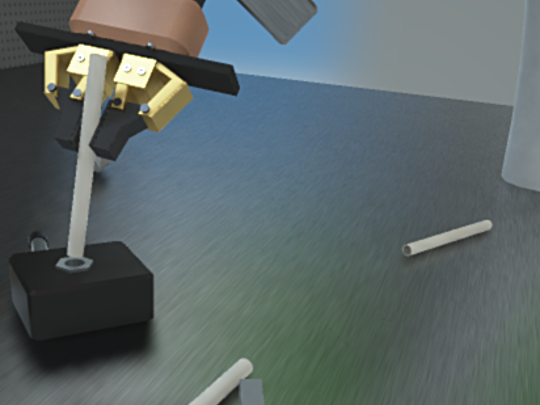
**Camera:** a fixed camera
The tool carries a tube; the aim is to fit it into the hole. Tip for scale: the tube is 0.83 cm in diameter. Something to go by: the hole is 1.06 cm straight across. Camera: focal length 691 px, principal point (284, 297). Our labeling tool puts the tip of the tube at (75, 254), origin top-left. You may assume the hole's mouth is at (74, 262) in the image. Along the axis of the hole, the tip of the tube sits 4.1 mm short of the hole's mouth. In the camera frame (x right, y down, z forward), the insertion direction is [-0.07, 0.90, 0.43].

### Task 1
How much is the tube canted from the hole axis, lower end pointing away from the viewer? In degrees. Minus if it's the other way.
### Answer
-1
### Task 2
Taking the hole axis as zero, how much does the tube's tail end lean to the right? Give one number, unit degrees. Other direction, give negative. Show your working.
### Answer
Lower end at (75, 254)
50 mm back along its center line: (85, 163)
If it were straight, that would be at (69, 162)
The difference has a component of 16.6 px to the right
At about 2.07 px/mm, that's 16.6 / 2.07 = 8.0 mm
Its tail end leans asin(8.0 / 50) = 9° that way, so its lower end points to the left
So: 9
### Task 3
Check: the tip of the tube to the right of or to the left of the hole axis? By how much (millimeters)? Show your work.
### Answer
Lower end at (75, 254), hole at (74, 262)
Gap along the axis ≈ 4.1 mm
Pushed straight in, it lands at (75, 261)
Its miss has a component of 0.9 px to the right
Scale that way ≈ 1.96 px/mm
Offset = 0.9 / 1.96 = 0.5 mm
So: 0.5 mm right
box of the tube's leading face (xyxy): [67, 252, 83, 257]
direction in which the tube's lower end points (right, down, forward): [-0.22, 0.91, 0.36]
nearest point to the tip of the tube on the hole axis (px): (74, 255)
